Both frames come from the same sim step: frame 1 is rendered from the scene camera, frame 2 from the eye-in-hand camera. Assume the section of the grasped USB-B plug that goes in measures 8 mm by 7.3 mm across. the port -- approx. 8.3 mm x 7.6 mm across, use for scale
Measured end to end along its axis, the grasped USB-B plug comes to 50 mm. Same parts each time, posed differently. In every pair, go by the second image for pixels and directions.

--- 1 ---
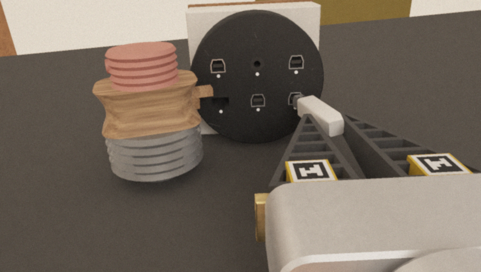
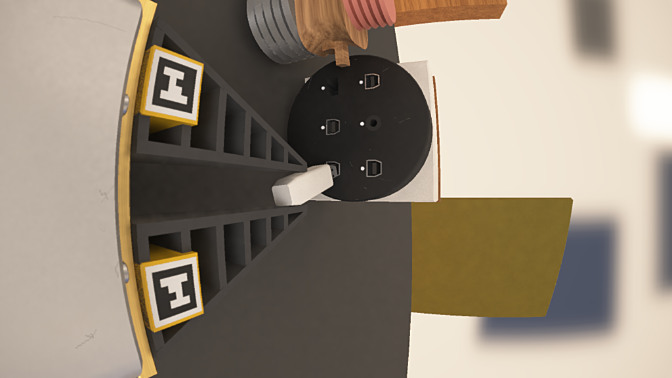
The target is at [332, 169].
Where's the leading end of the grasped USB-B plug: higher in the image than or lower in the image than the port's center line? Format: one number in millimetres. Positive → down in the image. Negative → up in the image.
1.4

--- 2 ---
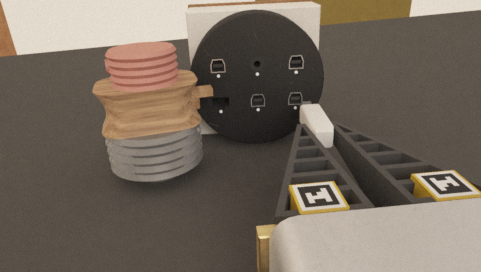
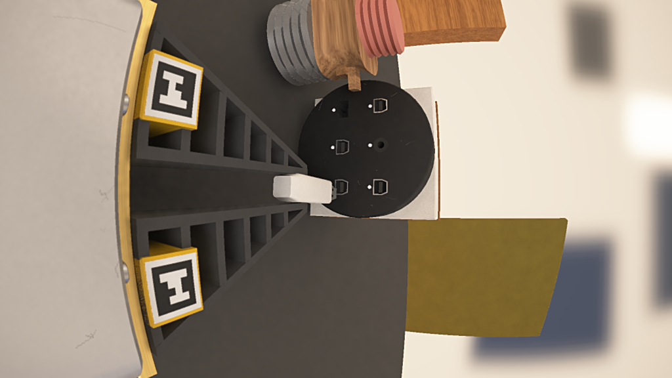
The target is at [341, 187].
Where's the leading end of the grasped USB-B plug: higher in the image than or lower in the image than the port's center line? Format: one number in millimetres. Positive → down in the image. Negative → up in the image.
4.8
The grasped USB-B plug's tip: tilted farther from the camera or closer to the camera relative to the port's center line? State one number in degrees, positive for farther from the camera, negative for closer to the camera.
0

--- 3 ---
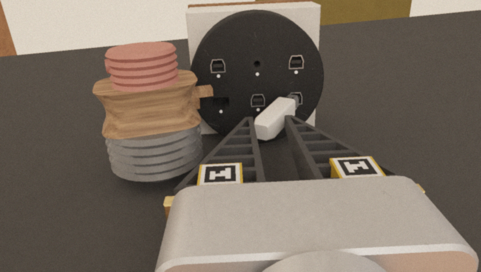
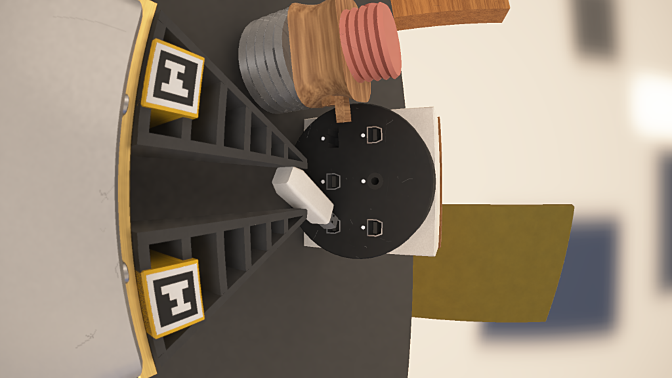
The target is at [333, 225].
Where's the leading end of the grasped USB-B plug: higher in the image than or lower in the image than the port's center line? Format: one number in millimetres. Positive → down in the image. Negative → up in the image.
-1.9

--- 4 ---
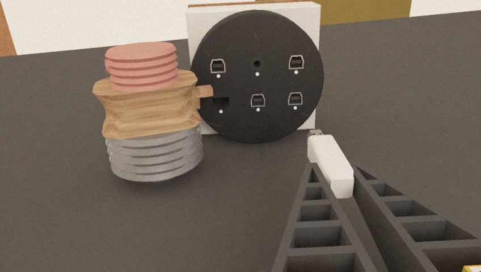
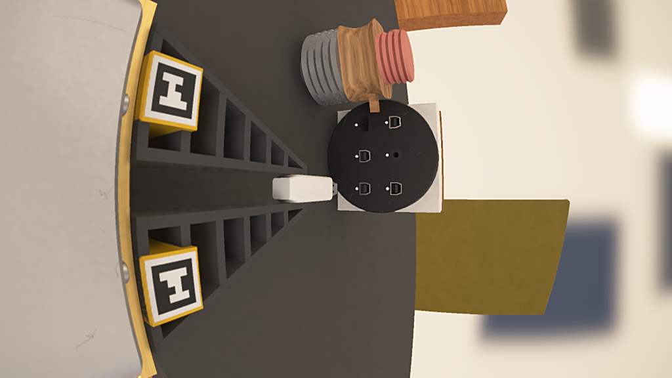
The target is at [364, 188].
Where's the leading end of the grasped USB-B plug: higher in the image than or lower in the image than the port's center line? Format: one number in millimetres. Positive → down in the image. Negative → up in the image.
0.0
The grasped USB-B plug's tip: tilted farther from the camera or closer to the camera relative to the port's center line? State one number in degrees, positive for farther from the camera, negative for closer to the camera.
0

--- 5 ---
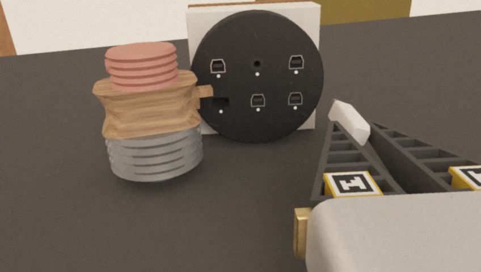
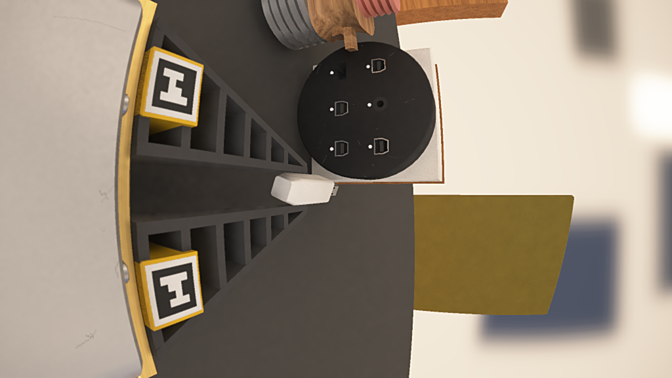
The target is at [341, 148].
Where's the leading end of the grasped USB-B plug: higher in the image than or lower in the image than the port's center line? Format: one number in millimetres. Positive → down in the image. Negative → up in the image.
24.7
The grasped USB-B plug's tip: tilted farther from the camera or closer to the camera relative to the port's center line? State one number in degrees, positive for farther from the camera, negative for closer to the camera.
0

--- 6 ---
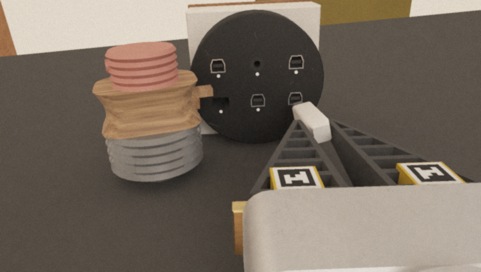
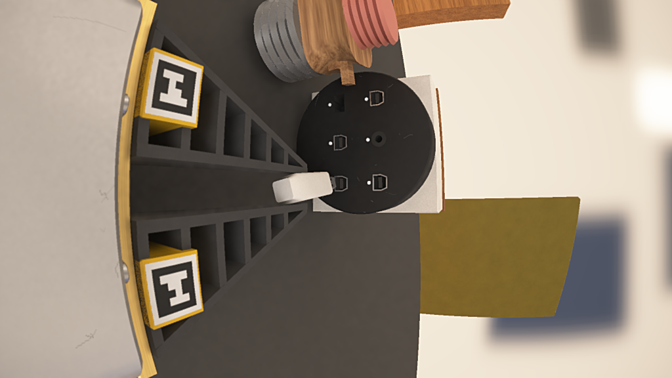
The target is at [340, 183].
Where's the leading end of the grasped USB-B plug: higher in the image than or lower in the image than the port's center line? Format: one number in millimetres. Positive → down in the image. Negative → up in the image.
0.2
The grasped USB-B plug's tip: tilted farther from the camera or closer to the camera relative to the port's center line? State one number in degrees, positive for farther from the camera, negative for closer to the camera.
4
